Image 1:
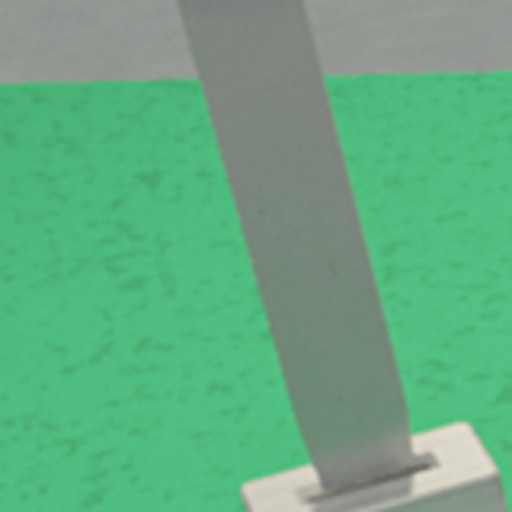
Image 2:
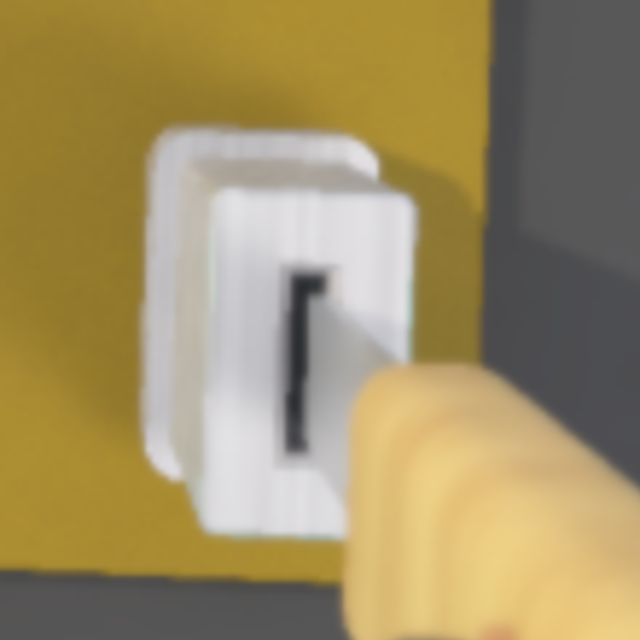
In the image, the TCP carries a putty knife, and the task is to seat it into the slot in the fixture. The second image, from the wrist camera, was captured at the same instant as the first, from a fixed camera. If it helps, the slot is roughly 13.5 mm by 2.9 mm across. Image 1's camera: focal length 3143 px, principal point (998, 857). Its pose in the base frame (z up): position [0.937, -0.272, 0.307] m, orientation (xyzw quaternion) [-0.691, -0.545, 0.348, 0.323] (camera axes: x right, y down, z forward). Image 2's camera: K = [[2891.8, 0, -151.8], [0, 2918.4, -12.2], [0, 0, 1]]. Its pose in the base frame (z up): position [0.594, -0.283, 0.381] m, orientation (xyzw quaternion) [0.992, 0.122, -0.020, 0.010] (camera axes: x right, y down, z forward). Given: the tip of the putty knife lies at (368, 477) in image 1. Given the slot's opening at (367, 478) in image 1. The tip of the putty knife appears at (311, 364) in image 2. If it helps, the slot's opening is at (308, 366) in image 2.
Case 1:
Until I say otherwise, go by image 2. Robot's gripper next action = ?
It's lined up and straight, so slide it straight in.
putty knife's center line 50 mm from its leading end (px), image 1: (245, 20)
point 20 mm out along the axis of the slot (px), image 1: (321, 304)
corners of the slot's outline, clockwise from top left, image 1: (303, 490), (425, 455), (431, 465), (308, 500)
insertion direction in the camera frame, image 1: [0.13, 0.83, 0.55]
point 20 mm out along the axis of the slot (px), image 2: (343, 409)
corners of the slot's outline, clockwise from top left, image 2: (292, 274), (331, 275), (325, 458), (285, 456)
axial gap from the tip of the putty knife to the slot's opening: 0 mm
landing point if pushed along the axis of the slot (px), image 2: (311, 364)
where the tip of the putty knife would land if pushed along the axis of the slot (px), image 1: (369, 478)
